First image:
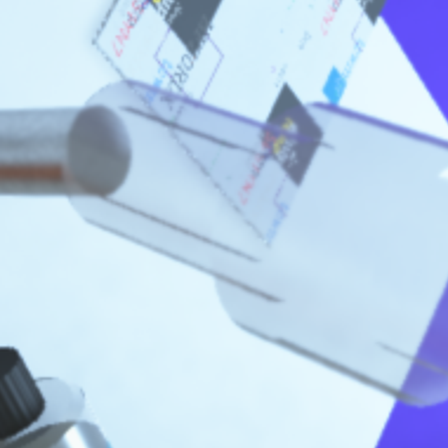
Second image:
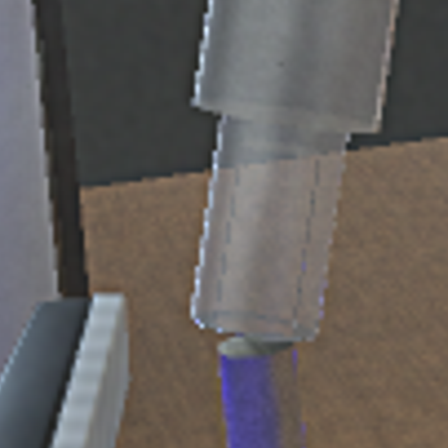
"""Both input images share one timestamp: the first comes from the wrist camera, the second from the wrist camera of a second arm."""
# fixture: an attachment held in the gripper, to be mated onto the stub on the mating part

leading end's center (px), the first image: (119, 154)
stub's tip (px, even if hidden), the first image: (100, 151)
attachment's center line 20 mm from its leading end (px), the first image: (279, 216)
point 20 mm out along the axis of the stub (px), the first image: (272, 148)
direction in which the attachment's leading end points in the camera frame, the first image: [-0.74, -0.38, 0.56]
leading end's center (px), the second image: (254, 326)
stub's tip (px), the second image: (256, 344)
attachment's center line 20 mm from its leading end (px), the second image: (283, 136)
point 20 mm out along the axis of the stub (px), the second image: (239, 156)
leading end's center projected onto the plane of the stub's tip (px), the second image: (255, 342)
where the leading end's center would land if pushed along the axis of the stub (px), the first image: (105, 154)

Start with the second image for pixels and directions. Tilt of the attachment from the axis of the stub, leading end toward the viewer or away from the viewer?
toward

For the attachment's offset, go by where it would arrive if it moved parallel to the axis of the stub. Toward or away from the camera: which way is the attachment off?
Away from the camera

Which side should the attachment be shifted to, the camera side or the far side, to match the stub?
The camera side, 1 mm.

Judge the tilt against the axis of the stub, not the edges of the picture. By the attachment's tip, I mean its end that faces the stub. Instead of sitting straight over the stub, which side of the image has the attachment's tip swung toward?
Left

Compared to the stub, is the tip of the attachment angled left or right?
Left.
